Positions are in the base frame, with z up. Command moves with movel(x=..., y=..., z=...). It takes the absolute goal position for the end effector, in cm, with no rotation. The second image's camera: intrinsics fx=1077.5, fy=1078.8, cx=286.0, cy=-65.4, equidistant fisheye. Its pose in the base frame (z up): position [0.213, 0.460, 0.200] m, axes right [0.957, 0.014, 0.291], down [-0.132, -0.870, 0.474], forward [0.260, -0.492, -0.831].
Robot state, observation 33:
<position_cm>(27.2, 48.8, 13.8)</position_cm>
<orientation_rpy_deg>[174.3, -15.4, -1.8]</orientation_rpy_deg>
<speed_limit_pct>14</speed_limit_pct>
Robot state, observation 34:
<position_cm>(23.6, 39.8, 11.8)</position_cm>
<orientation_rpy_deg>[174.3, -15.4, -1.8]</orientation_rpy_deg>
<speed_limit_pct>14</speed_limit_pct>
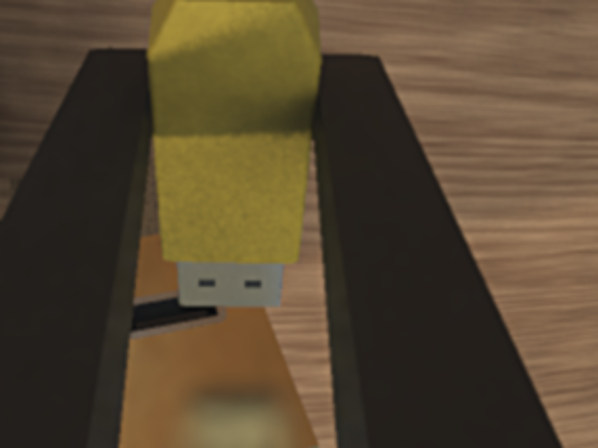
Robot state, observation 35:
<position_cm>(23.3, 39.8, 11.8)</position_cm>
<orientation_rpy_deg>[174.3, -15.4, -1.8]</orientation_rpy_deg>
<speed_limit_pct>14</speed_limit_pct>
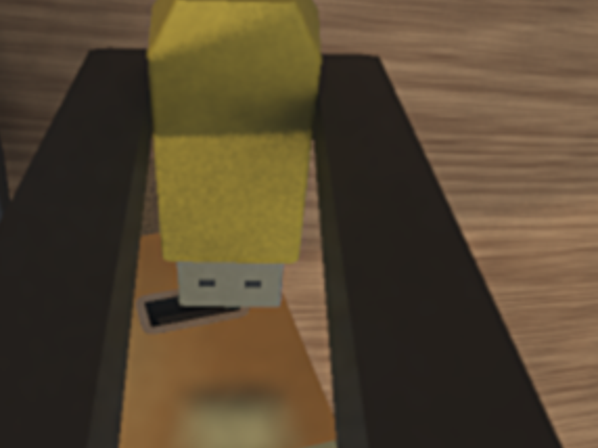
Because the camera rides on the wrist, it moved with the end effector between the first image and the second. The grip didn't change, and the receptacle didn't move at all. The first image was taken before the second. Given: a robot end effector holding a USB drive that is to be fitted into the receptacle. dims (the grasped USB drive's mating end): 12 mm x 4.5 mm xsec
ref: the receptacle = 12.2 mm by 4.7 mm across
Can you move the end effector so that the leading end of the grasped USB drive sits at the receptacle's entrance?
movel(x=23.0, y=38.7, z=11.0)
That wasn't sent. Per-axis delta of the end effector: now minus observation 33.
(-3.9, -9.0, -2.0)
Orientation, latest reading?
[174.3, -15.4, -1.8]
